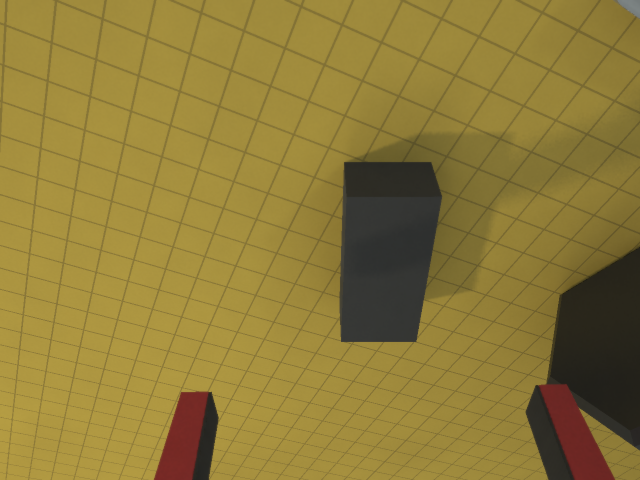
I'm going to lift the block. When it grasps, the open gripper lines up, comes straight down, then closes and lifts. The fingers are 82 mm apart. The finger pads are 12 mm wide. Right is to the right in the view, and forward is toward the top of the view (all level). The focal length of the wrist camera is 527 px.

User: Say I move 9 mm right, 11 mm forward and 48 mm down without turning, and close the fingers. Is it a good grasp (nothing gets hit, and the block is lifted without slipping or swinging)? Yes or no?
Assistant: Yes
